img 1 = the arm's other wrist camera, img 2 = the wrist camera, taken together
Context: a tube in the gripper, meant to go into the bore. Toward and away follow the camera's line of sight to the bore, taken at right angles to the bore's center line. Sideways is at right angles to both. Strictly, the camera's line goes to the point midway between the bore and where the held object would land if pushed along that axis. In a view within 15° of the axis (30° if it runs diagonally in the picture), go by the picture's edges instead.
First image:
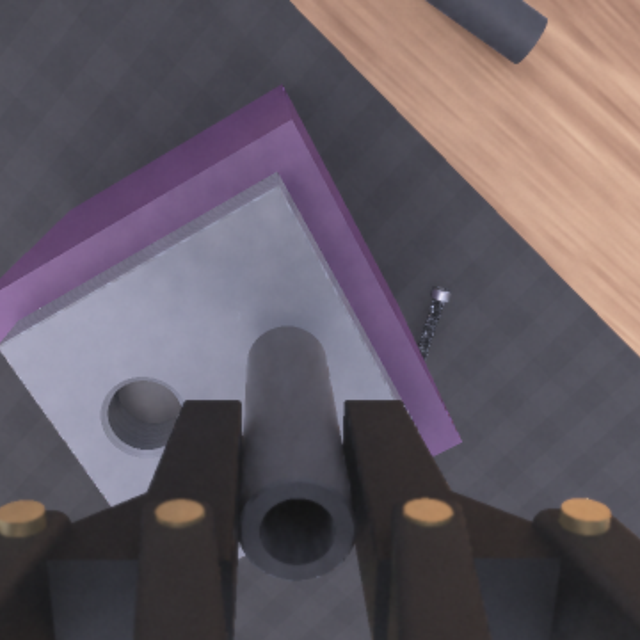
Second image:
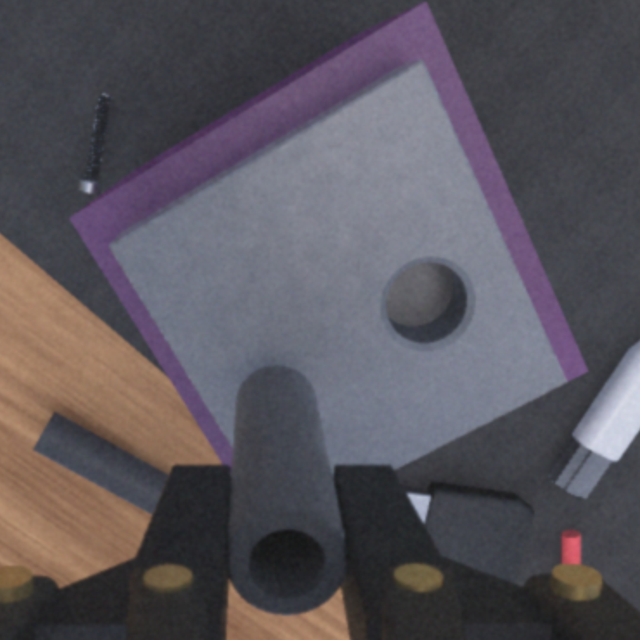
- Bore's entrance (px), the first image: [144, 418]
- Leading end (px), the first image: [286, 364]
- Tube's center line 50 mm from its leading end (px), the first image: [295, 503]
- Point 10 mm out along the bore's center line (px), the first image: [138, 440]
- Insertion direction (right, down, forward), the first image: [-0.01, -0.40, 0.92]
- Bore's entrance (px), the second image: [427, 304]
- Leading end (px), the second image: [276, 405]
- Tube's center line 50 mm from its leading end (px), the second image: [285, 537]
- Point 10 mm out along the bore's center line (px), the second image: [438, 318]
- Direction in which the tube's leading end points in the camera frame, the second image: [-0.01, -0.40, 0.92]
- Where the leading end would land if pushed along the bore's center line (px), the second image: [274, 385]
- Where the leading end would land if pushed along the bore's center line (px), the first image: [285, 344]
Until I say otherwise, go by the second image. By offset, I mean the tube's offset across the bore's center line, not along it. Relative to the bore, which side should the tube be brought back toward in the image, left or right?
Right
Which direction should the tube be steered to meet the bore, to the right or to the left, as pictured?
It should be steered to the right.
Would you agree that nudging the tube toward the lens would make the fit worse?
No
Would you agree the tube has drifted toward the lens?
No
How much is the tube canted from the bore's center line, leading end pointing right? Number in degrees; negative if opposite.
0
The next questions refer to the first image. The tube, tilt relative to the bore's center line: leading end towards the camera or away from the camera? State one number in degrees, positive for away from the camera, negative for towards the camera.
0
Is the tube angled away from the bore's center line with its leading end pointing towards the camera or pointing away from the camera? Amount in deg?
0°
